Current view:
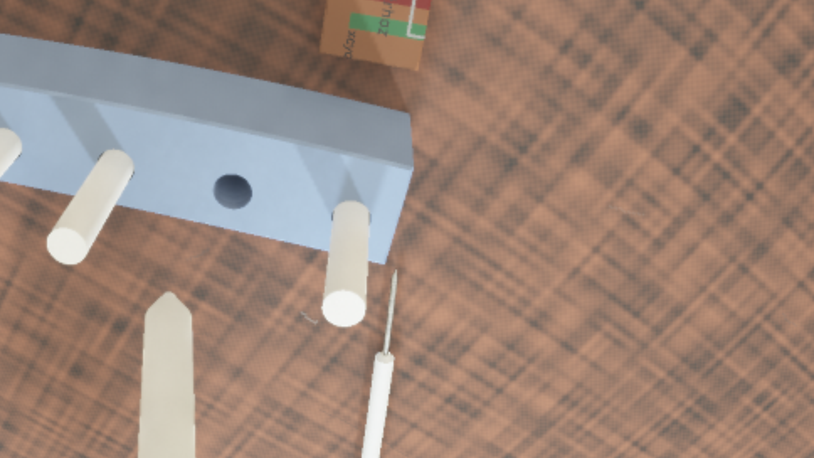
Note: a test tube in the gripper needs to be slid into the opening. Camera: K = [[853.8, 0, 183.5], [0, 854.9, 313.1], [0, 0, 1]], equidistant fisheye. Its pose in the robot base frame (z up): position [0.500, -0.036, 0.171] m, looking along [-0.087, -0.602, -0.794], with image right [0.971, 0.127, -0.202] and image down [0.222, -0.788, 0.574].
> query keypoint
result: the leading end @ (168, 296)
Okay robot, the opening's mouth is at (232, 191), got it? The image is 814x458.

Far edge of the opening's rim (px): (226, 207)
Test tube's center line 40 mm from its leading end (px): (167, 436)
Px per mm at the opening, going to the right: 4.2
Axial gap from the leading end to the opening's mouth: 0.047 m
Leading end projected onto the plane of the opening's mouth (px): (211, 186)
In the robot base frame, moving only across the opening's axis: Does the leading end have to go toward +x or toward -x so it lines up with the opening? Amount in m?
+x, 0.005 m
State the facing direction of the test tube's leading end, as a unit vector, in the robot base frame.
[-0.20, -0.05, -0.98]
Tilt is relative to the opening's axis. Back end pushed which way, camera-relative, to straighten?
Away from the camera.
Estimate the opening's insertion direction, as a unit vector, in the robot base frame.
[0.00, 0.00, -1.00]
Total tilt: 12 degrees
